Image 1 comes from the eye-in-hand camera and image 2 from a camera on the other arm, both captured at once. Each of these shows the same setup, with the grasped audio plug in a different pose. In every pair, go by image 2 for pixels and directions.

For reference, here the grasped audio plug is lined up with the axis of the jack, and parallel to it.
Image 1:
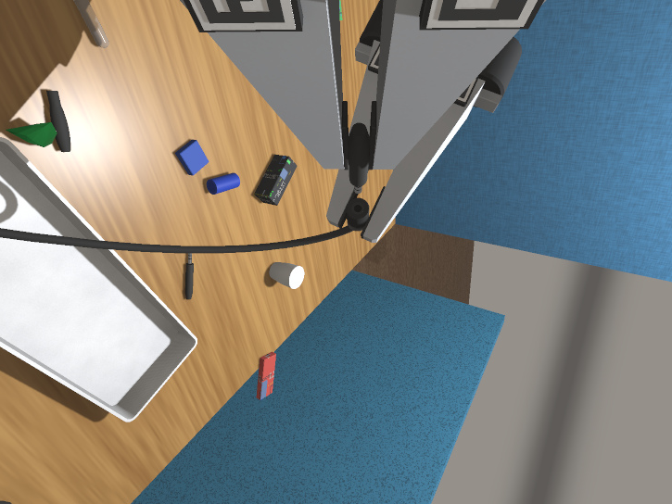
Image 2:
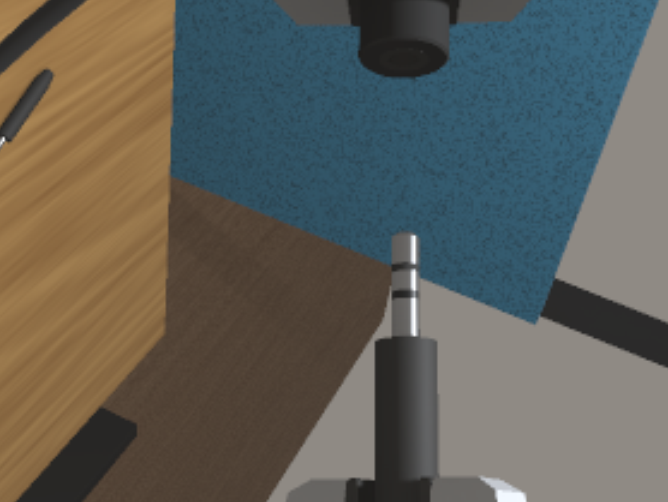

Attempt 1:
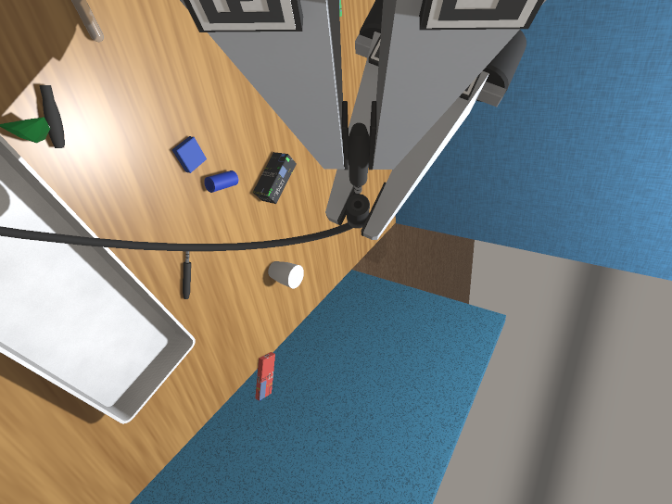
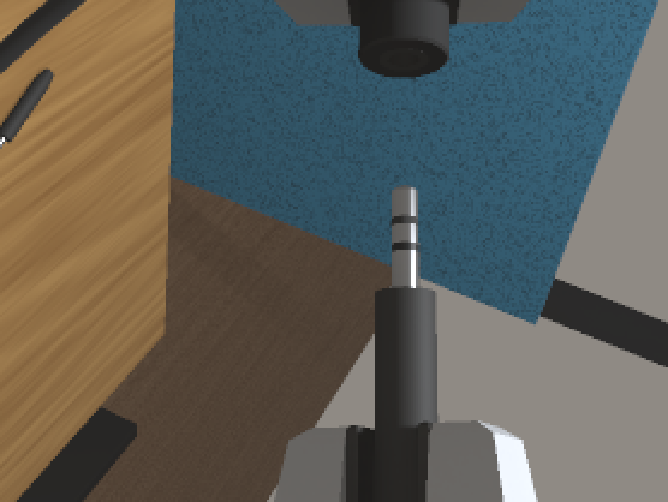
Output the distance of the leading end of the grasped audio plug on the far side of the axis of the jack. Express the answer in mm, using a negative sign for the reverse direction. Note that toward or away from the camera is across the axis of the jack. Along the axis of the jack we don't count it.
-0.1

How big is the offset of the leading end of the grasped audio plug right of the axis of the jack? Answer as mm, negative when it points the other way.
0.0
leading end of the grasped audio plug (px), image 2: (404, 188)
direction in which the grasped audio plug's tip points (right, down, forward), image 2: [0.01, -0.96, 0.27]

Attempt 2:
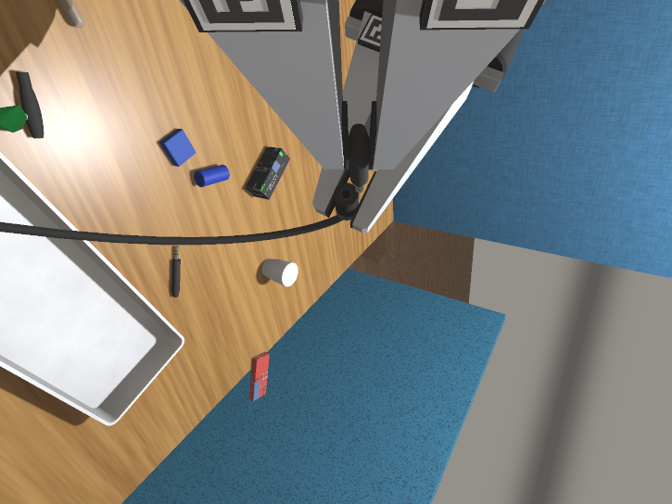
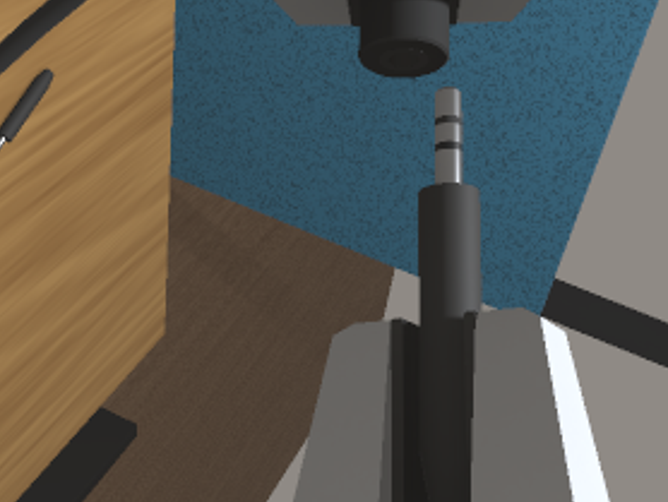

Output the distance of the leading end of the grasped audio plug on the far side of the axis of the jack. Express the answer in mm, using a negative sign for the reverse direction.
-2.4

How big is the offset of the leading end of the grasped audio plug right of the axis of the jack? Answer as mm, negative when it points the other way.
+5.8
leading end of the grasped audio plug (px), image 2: (448, 90)
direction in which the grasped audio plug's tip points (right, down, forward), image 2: [0.01, -0.97, 0.25]

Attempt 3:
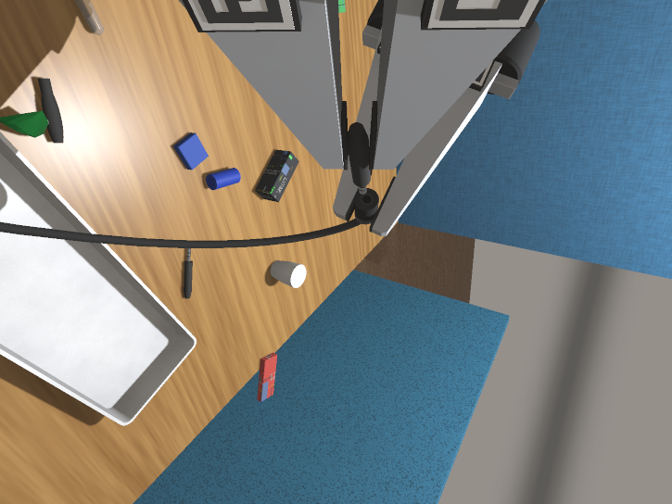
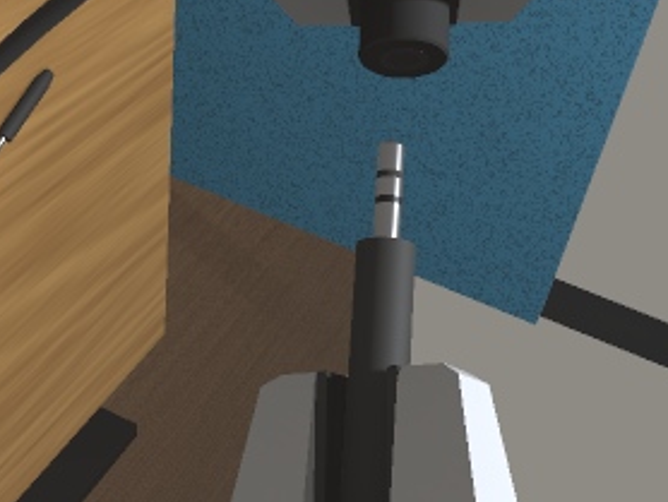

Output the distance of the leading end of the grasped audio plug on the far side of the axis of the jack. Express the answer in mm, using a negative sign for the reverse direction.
+1.3

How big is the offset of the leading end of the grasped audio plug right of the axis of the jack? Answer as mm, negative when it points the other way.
-1.7
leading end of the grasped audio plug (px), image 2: (391, 143)
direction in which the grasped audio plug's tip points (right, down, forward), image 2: [0.06, -0.97, 0.25]

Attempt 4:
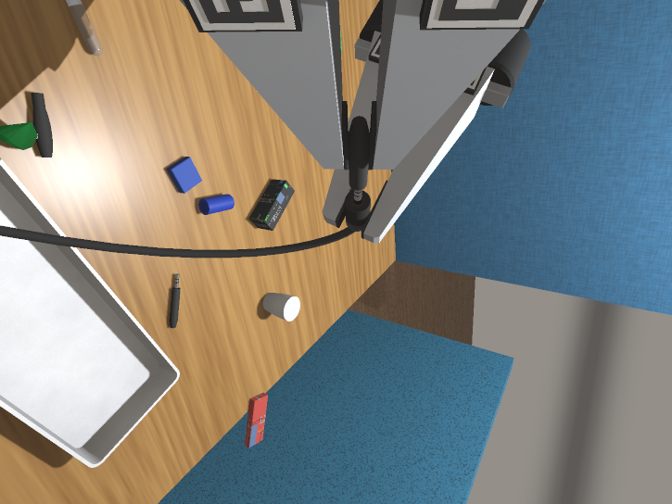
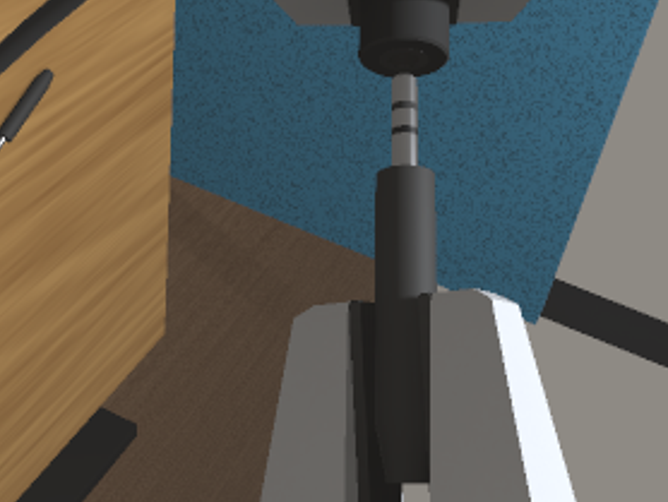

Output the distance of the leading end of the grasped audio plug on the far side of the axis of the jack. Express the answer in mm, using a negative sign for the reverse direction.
0.0

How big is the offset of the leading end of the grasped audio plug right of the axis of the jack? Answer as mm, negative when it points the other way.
0.0
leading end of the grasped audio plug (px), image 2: (404, 77)
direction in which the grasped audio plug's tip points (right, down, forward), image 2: [0.01, -0.96, 0.27]

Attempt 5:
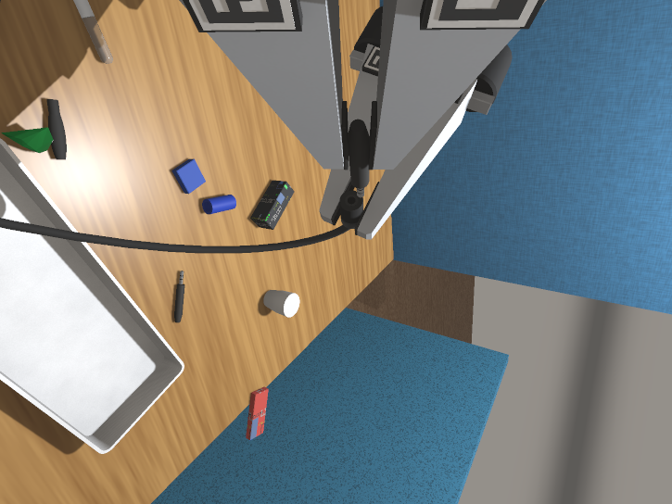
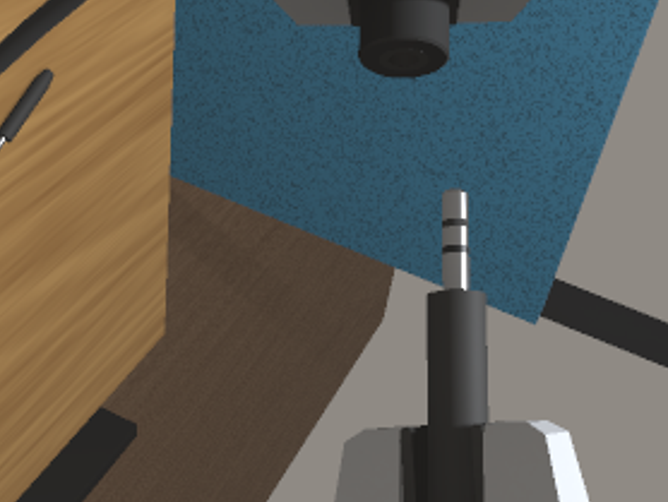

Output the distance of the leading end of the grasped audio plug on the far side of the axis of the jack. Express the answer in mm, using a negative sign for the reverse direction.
+3.9

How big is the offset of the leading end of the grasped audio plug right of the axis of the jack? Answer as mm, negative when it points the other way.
+6.5
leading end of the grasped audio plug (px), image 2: (454, 190)
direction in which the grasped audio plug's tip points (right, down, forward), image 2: [0.01, -0.98, 0.20]
